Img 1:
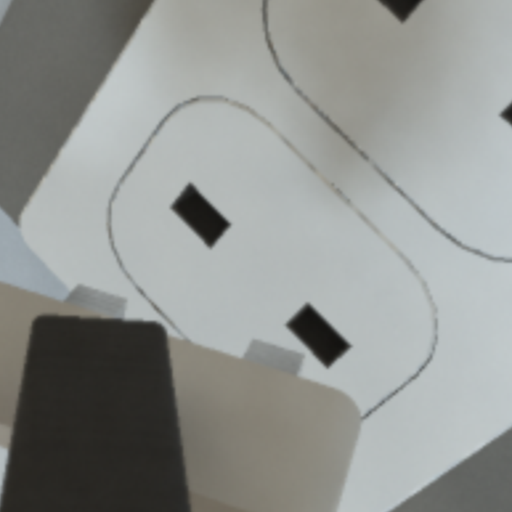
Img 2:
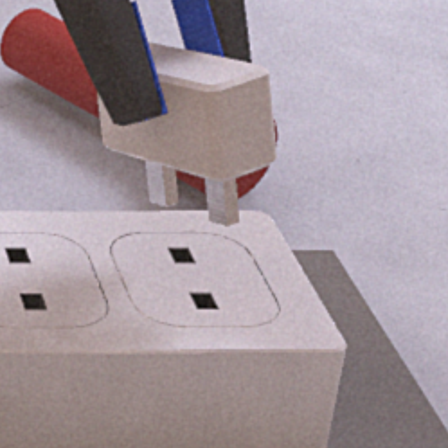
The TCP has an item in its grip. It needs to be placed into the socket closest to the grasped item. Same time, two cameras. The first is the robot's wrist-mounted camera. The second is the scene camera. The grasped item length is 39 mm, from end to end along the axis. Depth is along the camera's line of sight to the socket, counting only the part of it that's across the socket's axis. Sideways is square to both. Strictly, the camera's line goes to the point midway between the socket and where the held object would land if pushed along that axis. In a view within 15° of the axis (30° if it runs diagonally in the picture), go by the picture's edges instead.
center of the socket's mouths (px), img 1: [258, 275]
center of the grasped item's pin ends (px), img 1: [187, 330]
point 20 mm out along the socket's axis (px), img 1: [174, 345]
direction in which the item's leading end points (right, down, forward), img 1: [0.36, -0.42, 0.83]
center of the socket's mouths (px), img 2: [192, 277]
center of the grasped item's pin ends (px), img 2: [193, 212]
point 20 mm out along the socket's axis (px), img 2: [203, 208]
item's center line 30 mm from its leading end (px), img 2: [181, 97]
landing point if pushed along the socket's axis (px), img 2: [184, 277]
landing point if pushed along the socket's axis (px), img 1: [266, 264]
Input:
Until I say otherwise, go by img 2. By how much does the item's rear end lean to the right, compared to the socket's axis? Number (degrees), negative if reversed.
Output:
-13
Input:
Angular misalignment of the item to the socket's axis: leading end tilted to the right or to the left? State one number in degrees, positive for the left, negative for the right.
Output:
-13
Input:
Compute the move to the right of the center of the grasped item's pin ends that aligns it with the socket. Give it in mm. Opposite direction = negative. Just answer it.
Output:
2
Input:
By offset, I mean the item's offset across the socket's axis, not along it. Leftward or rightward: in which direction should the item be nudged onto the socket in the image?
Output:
Rightward
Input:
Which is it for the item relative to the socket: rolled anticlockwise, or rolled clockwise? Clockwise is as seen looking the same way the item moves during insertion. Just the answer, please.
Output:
anticlockwise
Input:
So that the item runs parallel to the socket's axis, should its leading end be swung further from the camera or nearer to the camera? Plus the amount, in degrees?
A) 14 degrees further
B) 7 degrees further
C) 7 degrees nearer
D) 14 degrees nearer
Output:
B
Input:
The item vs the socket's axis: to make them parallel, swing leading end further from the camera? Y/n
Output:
yes
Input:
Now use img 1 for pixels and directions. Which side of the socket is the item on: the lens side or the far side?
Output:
the lens side
